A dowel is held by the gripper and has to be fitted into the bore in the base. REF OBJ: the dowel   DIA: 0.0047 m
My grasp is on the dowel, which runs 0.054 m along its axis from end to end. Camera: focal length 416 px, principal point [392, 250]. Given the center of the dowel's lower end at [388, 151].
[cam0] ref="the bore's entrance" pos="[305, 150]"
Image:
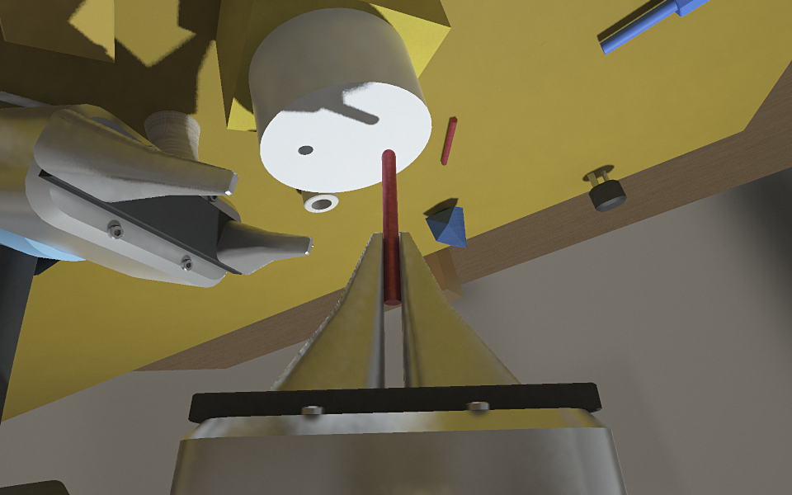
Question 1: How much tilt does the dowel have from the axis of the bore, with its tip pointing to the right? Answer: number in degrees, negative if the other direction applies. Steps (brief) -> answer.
Tip at [388, 151]
50 mm back along its center line: [392, 289]
If it were straight, that would be at [429, 290]
The difference has a component of 37.0 px to the left
At about 3.47 px/mm, that's 37.0 / 3.47 = 10.7 mm
Its tail end leans asin(10.7 / 50) = 12° that way, so its tip points to the right
Answer: 12
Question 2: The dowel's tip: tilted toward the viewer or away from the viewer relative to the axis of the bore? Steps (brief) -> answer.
If it were straight, the dowel would be seen about 57° from end-on
It's seen about 49° from end-on
Its tail end leans 57 - 49 = 8° toward the viewer, so its tip points away from the viewer
Answer: Away
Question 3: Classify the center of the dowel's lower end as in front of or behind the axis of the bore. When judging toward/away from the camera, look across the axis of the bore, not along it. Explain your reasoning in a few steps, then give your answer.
Tip at [388, 151], bore at [305, 150]
Gap along the axis ≈ 10.8 mm
Pushed straight in, it lands at [381, 125]
Its miss has a component of 7.2 px toward the viewer
Scale that way ≈ 1.79 px/mm
Offset = 7.2 / 1.79 = 4.0 mm
Answer: In front
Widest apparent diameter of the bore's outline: 16 px
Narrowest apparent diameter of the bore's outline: 9 px
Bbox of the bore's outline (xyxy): [297, 145, 313, 154]
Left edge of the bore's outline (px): [298, 152]
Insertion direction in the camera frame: [-0.24, -0.91, 0.35]
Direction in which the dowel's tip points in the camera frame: [-0.02, -0.89, 0.46]
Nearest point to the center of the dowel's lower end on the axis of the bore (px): [311, 176]
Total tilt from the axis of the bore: 14°
